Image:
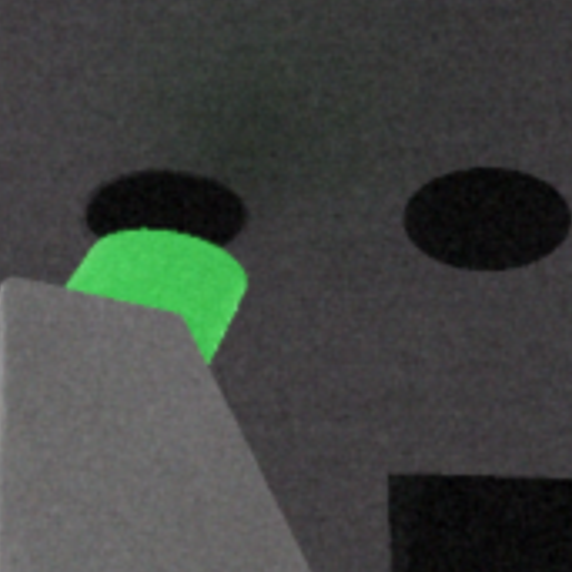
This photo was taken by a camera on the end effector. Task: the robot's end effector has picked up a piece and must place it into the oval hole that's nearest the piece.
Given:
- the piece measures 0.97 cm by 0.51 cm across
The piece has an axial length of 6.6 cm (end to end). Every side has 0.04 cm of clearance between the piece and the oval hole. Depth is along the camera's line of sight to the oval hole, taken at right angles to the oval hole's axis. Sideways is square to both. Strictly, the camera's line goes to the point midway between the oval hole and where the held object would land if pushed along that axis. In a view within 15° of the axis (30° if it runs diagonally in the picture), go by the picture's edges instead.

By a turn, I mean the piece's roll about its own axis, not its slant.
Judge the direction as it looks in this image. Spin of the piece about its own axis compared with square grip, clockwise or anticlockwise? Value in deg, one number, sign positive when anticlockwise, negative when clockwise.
10
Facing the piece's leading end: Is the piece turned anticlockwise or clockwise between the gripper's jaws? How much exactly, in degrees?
Clockwise, 10°
